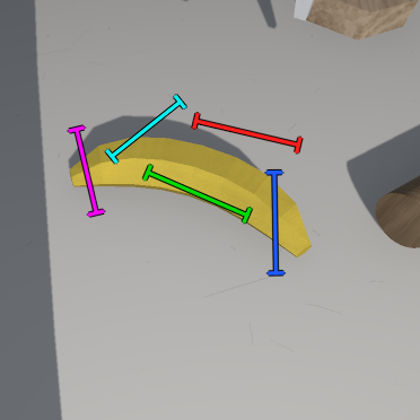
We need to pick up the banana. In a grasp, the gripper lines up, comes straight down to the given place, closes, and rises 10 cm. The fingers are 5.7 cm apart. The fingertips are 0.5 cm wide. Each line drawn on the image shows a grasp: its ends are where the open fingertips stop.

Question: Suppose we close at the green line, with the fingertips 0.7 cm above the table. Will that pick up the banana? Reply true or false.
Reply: false
